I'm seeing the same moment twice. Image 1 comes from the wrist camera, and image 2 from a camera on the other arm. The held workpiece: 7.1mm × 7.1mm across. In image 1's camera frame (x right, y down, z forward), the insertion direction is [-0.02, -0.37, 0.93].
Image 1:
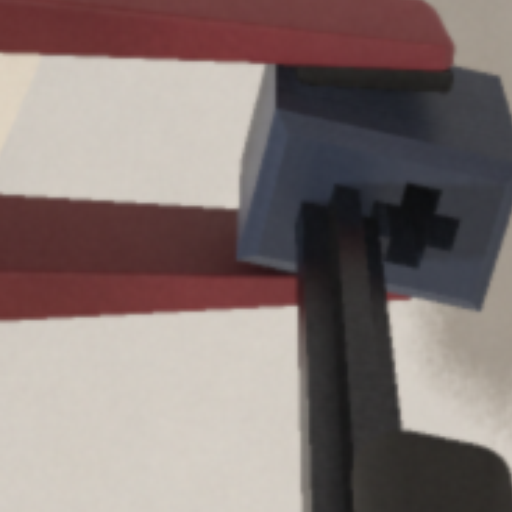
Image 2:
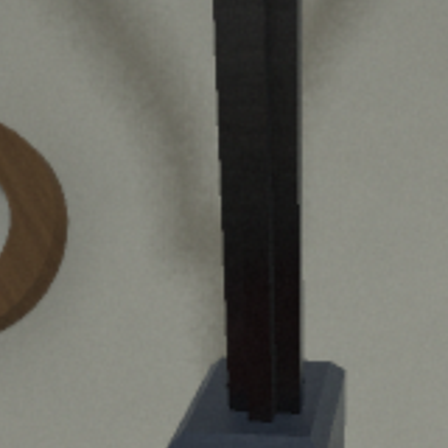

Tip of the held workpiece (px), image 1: (336, 221)
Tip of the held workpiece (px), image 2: (266, 407)
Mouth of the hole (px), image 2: (265, 383)
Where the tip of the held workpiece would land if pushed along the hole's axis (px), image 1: (336, 220)
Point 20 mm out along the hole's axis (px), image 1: (428, 328)
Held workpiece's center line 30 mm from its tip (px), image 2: (259, 85)
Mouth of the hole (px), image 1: (412, 226)
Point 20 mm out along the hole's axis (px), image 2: (261, 188)
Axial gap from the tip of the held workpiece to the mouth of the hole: 0.2 mm
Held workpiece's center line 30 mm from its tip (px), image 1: (347, 383)
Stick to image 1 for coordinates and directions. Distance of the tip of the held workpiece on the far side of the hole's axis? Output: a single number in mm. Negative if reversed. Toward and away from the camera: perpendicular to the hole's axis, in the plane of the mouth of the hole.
-1.4
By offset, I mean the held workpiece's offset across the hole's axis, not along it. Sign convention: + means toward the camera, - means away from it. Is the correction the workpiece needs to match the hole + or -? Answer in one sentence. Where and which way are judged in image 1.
The correction is -.
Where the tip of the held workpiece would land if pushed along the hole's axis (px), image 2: (266, 409)
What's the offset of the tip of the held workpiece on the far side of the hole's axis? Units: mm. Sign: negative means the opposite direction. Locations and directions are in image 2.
-6.9
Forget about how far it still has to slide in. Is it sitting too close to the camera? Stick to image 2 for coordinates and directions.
Yes
